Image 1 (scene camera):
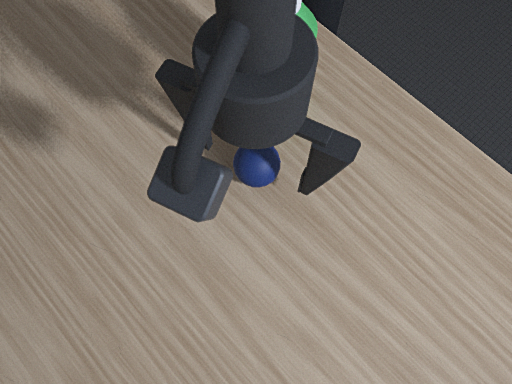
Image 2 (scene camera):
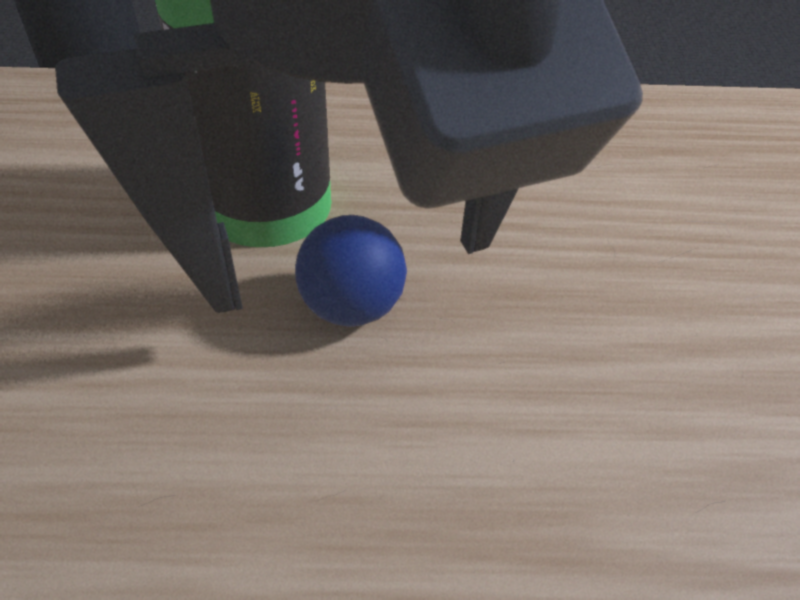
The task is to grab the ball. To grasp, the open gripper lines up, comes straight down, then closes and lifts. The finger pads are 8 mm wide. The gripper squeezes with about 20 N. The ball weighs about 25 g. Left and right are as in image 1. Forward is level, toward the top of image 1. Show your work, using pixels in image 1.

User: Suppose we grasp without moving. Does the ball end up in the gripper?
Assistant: Open fingertips: (210, 147) and (299, 188)
Their height above the table: 26 mm
Way in: clear.
The fingers overlap it by 17 mm from their tips.
Width at the pads: 40 mm
Once gripped, the pads press on it about 15° from head-on.
Weight: about 25 g
Center of mass: (256, 163), 6 mm horizontally from the middle of where it's gripped
The pads can hold that.
Answer: Yes
